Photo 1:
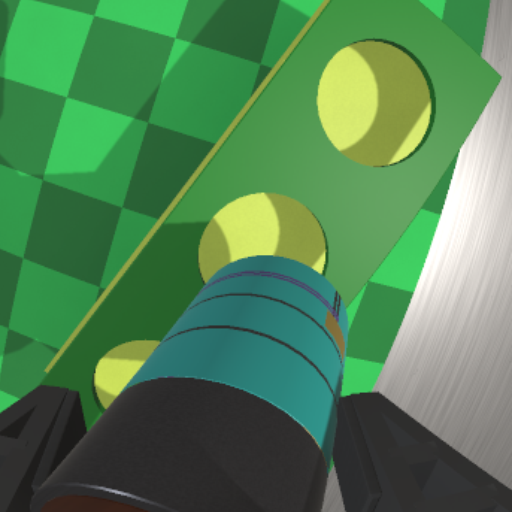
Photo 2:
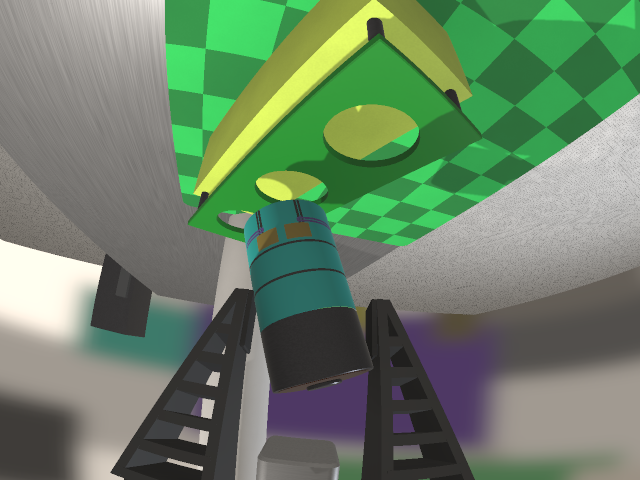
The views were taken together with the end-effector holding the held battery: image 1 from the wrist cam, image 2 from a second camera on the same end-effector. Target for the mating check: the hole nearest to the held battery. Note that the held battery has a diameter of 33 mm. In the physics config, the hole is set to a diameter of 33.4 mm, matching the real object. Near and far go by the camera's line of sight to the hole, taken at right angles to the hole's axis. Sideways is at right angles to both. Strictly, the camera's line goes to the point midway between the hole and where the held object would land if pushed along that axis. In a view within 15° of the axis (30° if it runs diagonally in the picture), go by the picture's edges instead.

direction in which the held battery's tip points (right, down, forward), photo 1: [0.32, -0.17, 0.93]
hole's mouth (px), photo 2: (291, 191)
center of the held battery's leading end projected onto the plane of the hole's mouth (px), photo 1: (261, 293)

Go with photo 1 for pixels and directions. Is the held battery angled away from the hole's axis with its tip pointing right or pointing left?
right
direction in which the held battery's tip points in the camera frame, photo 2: [-0.24, -0.83, 0.51]
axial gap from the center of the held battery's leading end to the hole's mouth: 21.2 mm
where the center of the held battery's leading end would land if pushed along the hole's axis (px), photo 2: (291, 180)
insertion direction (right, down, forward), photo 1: [0.02, -0.01, 1.00]
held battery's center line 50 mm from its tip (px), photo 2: (315, 351)

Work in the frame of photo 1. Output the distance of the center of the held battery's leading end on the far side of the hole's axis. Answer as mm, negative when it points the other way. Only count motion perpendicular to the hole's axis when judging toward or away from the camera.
+8.7

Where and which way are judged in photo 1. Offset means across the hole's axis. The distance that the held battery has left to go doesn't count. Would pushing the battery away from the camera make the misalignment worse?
Yes
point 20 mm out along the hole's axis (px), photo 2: (286, 232)
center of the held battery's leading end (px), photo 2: (285, 225)
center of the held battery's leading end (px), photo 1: (270, 324)
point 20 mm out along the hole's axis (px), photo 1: (274, 281)
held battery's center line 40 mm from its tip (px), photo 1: (212, 460)
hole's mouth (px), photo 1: (264, 258)

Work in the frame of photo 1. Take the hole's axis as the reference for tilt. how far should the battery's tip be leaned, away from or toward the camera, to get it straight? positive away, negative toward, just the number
+3°

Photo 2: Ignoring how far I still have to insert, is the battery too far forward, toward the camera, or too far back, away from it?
It's too far forward.

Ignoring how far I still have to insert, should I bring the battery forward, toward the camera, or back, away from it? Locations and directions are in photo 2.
I should bring it back.
